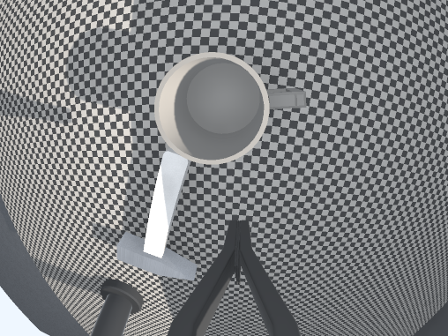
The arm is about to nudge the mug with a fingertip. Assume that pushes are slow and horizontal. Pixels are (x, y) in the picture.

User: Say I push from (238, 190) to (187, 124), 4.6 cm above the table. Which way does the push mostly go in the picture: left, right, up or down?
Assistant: up

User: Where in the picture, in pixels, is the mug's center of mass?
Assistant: (225, 101)

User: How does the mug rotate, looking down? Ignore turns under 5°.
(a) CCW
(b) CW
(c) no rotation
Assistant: b
